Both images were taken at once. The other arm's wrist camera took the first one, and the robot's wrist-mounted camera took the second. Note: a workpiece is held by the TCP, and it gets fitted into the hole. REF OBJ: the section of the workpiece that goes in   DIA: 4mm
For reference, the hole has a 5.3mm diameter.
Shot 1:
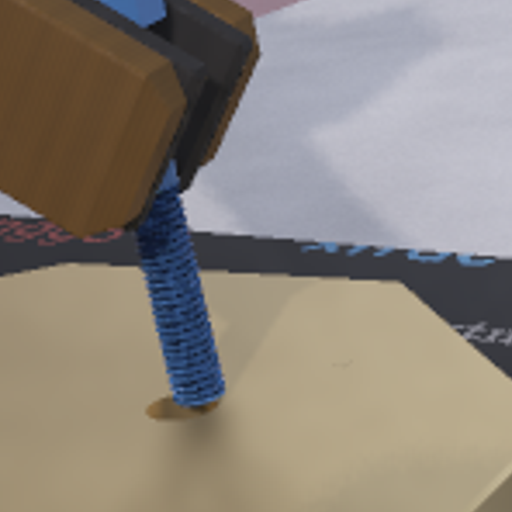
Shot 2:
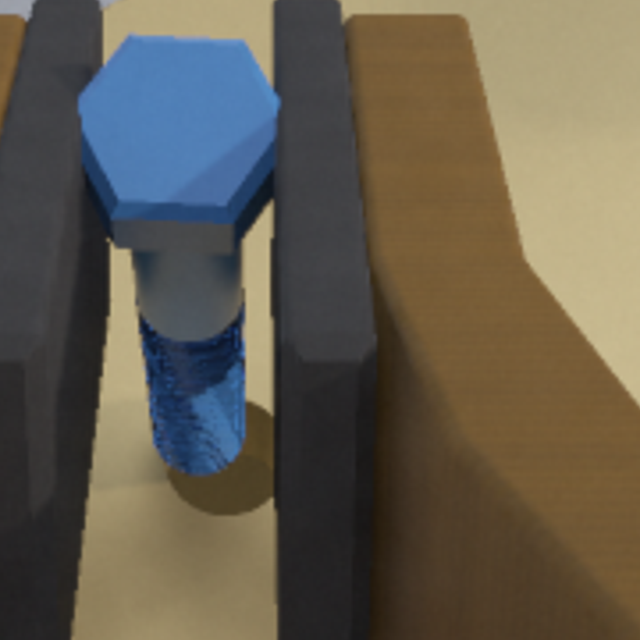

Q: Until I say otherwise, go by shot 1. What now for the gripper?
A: Swing the workpiece's back end 3.5° to the right, pivoting on its tip. Shift the workpiece 0.1 cm to the left and 0.1 cm nearer to the camera. Then guide it straight in.
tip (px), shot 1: (200, 396)
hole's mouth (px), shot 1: (182, 406)
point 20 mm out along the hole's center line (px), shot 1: (134, 130)
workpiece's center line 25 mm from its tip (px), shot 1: (118, 48)
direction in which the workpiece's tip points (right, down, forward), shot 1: [0.18, 0.89, 0.42]
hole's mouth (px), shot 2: (226, 455)
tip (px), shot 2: (199, 431)
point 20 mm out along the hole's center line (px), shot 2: (221, 233)
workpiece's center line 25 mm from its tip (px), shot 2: (182, 178)
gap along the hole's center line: 0.0 cm
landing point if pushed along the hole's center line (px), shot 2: (199, 434)
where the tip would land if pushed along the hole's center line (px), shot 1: (200, 400)
